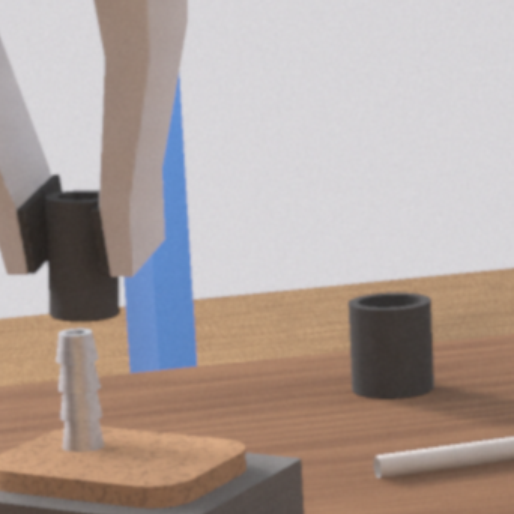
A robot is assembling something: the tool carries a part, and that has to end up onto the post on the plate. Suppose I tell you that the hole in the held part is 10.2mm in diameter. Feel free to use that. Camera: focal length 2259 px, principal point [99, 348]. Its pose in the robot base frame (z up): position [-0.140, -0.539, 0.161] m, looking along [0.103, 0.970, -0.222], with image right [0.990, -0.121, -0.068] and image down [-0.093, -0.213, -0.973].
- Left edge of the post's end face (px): [58, 333]
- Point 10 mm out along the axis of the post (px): [72, 290]
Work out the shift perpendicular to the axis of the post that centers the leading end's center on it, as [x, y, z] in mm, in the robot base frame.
[0.3, 26.8, 0.0]
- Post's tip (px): [75, 332]
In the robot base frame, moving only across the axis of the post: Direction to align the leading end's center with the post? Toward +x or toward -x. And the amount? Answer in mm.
0 mm
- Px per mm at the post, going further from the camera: 0.9
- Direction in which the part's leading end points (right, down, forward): [0.03, 0.97, 0.24]
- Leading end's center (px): [84, 314]
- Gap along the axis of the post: 10 mm
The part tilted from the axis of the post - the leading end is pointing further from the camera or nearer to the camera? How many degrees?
1° further
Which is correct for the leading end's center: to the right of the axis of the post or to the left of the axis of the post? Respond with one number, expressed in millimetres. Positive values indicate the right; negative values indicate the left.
+2
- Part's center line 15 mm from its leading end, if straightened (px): [79, 247]
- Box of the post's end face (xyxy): [58, 328, 91, 336]
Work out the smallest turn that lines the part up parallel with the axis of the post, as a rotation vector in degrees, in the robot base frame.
[-1, -2, 0]
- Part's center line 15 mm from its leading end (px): [82, 247]
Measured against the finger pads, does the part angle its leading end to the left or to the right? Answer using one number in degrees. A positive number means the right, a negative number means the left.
-3
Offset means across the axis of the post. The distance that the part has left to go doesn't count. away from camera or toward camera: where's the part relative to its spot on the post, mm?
toward camera, 27 mm
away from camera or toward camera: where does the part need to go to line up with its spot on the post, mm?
away from camera, 27 mm
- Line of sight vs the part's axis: 77°
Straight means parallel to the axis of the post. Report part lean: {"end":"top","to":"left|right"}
{"end":"top","to":"right"}
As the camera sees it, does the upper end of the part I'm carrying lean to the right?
Yes
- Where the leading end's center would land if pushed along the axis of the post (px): [87, 357]
